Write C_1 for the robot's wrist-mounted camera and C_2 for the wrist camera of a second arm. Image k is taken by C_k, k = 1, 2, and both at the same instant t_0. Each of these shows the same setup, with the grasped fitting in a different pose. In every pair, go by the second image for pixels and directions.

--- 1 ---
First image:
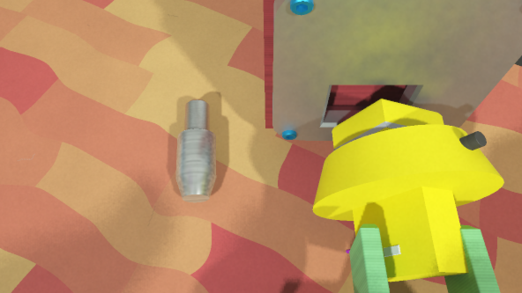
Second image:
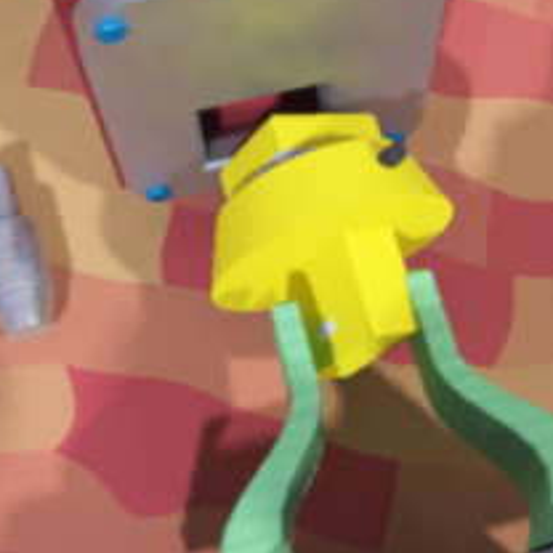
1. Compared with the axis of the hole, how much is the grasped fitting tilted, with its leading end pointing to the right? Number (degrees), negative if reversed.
-2
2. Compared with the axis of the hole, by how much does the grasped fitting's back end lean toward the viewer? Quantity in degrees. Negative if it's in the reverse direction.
-3

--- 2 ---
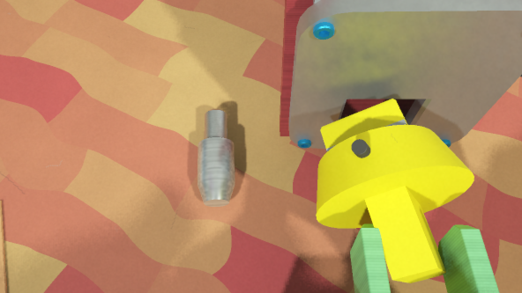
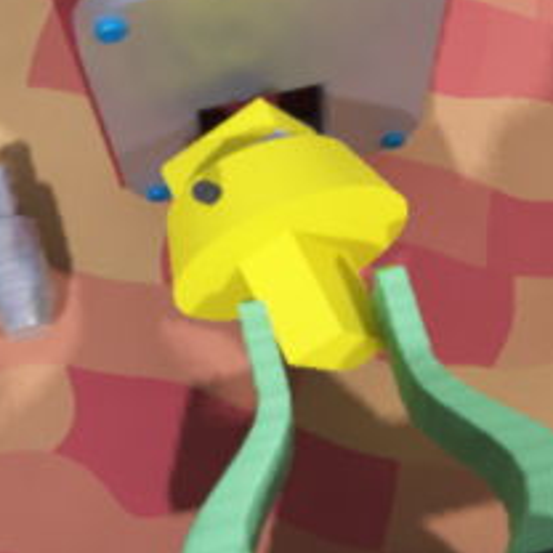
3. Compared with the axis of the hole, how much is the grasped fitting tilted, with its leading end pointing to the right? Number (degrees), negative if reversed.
-12

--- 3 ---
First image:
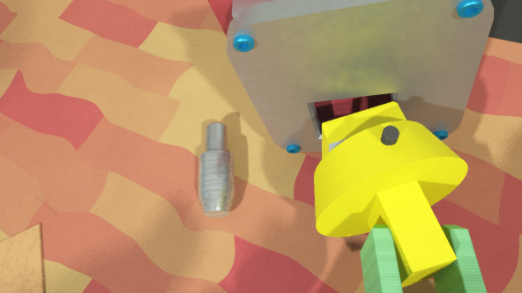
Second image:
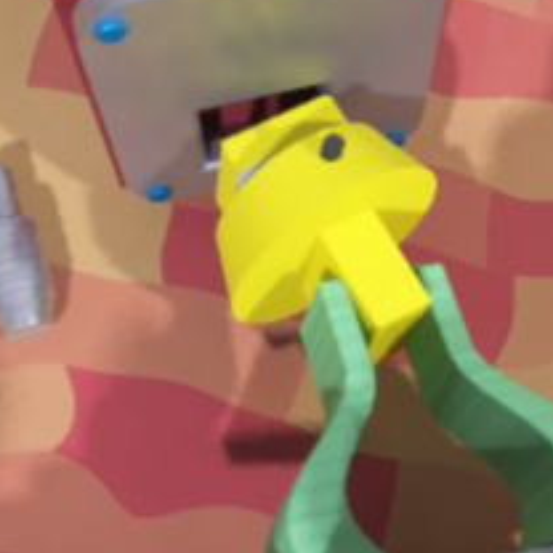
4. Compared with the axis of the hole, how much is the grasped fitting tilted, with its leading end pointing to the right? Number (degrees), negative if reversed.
-16
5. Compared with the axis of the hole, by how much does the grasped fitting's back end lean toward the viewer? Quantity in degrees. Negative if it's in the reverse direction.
-2

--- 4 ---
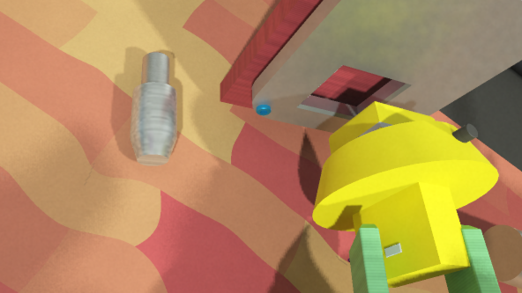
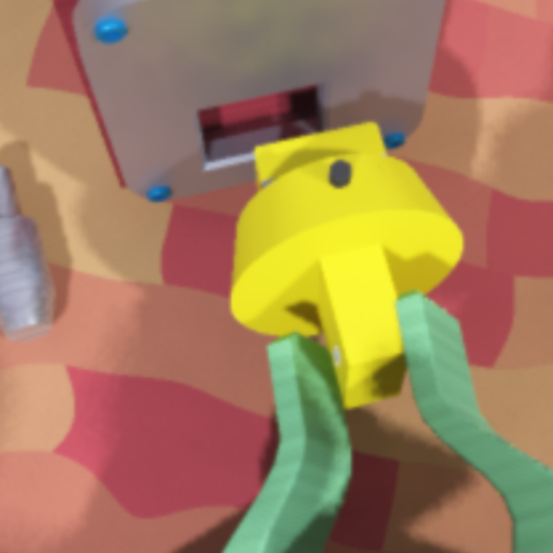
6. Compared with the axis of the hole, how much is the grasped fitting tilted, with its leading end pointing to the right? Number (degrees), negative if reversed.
0
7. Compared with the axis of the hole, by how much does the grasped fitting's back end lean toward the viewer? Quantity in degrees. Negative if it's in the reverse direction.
2

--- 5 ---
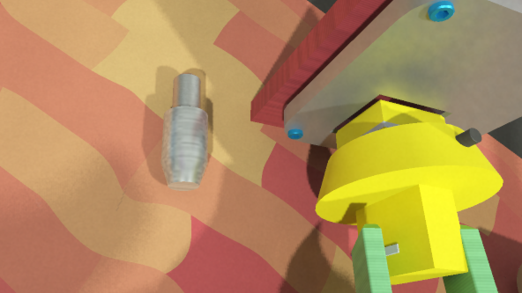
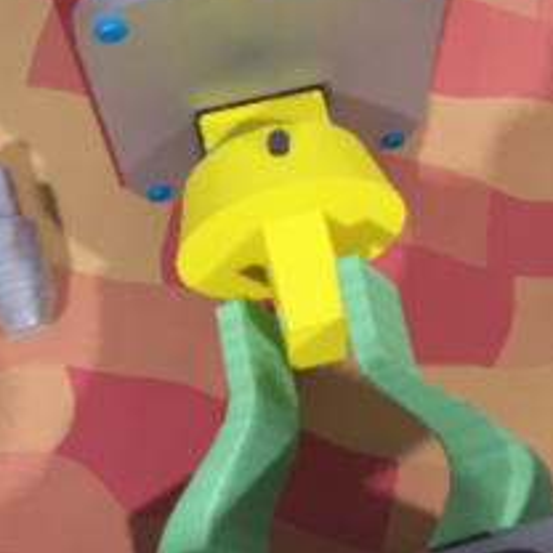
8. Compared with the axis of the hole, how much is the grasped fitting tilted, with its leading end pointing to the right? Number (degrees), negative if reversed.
0
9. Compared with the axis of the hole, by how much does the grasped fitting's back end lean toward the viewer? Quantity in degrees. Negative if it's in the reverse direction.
0

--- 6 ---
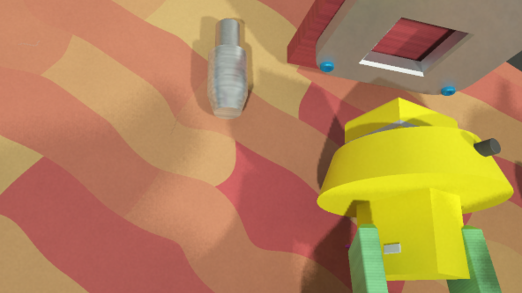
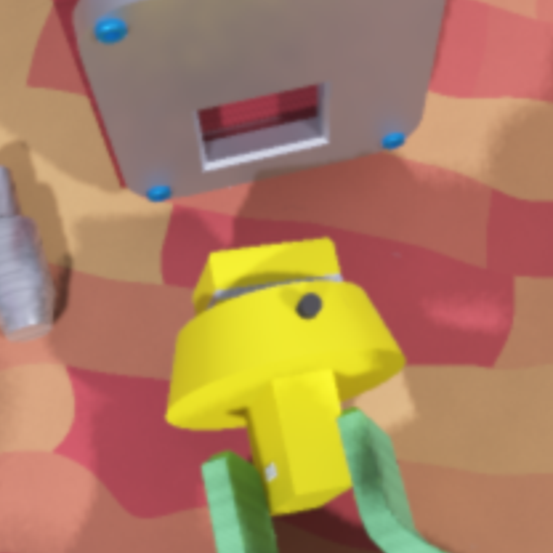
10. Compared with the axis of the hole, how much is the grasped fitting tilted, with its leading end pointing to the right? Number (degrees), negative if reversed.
2
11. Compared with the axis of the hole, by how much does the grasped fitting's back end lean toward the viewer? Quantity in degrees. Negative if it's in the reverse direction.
-3
